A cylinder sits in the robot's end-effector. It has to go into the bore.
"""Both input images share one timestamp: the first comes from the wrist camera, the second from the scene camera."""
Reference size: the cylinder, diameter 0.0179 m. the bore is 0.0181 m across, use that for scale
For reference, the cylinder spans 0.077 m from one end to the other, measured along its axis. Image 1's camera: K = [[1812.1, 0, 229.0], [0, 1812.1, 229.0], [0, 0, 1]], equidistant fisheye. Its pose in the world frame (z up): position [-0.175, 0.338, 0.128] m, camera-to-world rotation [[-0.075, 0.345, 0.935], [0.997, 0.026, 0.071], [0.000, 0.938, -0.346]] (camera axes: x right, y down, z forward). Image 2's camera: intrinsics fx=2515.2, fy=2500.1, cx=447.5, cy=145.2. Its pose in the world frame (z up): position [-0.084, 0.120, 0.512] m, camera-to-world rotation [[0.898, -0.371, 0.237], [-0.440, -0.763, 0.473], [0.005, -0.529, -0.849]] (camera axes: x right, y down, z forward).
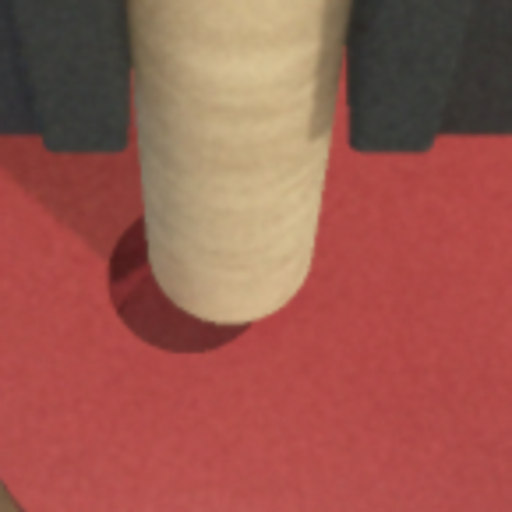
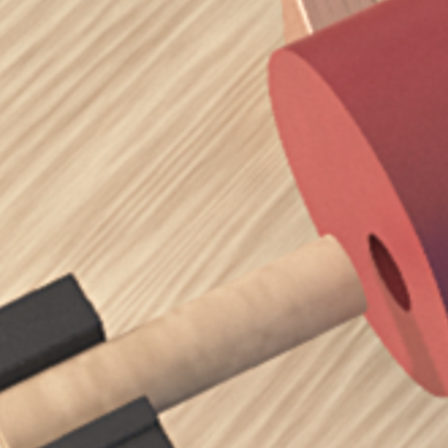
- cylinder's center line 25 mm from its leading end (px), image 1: [233, 156]
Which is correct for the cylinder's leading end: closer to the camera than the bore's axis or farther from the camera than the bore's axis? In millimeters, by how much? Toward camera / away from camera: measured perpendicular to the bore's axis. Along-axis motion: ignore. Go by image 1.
1.0 mm farther
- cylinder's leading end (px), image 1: [230, 244]
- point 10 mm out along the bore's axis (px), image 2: [346, 294]
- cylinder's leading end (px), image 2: [346, 273]
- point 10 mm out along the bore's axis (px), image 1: [186, 246]
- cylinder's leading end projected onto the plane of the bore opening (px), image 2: [378, 257]
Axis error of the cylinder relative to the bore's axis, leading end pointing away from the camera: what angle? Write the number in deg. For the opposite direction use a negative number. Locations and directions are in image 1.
0
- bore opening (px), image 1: [187, 276]
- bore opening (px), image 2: [389, 272]
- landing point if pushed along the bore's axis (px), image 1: [229, 267]
